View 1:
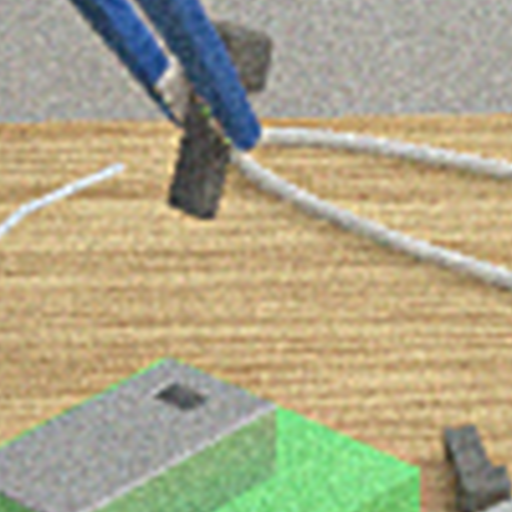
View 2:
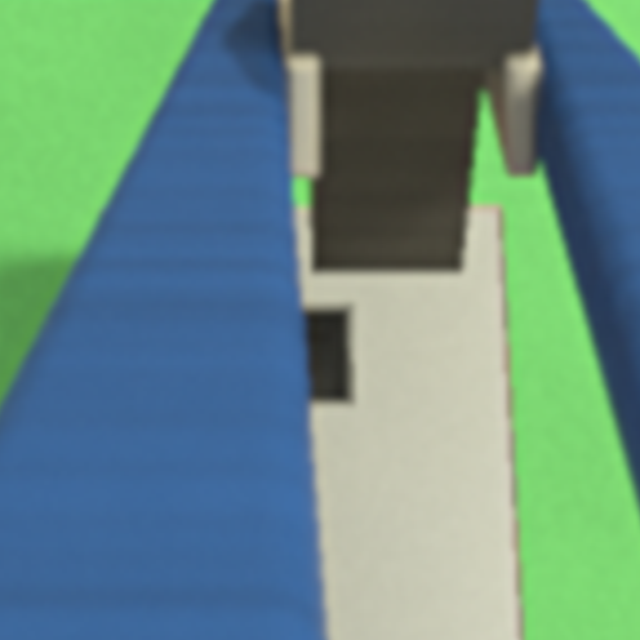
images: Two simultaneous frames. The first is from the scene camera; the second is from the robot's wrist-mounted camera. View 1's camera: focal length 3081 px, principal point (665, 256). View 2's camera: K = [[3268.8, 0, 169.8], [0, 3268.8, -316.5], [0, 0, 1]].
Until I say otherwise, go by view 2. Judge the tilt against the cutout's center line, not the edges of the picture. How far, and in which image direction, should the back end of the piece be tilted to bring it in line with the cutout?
2° to the right
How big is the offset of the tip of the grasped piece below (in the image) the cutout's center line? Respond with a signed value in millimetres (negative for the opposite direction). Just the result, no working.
-0.3
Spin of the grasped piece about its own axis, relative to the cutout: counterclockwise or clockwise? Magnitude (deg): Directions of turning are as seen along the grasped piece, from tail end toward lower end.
1° clockwise
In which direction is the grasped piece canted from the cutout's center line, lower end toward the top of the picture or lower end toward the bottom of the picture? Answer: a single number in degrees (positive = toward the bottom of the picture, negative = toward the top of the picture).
20
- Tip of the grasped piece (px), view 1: (191, 213)
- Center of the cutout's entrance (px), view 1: (179, 396)
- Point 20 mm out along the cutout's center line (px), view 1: (177, 303)
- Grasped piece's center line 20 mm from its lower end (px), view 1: (214, 107)
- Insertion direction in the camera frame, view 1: [-0.06, 0.88, 0.46]
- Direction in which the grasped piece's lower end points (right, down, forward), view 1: [-0.23, 0.96, 0.16]
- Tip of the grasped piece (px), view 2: (385, 235)
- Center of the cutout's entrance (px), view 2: (277, 355)
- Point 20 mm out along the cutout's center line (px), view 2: (296, 303)
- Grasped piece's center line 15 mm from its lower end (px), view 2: (396, 83)
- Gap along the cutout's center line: 40.1 mm
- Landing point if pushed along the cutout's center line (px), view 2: (331, 351)
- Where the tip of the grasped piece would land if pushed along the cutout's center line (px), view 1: (194, 402)
